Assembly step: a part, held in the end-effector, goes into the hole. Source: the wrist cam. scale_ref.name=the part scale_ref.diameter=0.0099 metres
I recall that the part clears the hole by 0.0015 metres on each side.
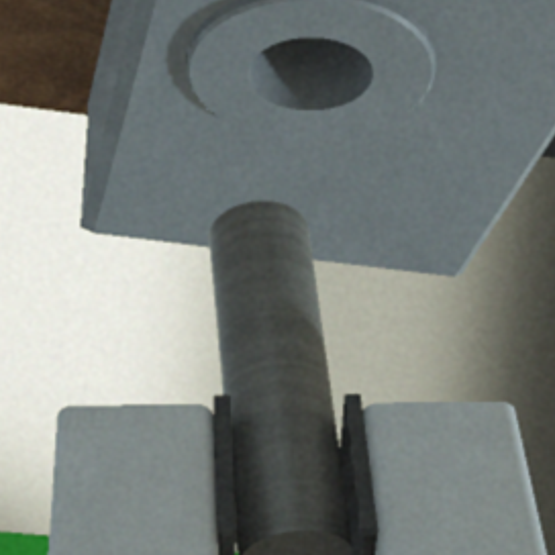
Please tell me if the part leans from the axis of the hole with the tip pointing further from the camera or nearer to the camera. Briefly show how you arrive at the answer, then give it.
If it were straight, the part would be seen about 60° from end-on
It's seen about 49° from end-on
Its back end leans 60 - 49 = 11° nearer to the camera, so its tip points further from the camera
=> Further
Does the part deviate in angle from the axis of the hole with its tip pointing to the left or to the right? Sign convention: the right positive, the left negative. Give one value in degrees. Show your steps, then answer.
Tip at [258, 234]
30 mm back along its center line: [288, 491]
If it were straight, that would be at [254, 522]
The difference has a component of 34.2 px to the right
At about 11.26 px/mm, that's 34.2 / 11.26 = 3.0 mm
Its back end leans asin(3.0 / 30) = 6° that way, so its tip points to the left
=> -6
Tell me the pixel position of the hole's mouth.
[310, 75]
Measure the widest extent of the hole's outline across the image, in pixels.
125 px
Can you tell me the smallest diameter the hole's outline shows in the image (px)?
73 px
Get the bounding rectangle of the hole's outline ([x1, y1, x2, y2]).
[248, 37, 372, 110]
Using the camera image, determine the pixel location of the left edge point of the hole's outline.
[247, 74]
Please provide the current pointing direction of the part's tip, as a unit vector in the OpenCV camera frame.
[-0.09, -0.78, 0.62]
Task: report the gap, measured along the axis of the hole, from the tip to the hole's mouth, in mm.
19.1 mm
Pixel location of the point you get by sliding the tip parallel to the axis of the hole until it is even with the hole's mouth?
[261, 73]
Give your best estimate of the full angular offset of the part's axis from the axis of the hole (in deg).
13°
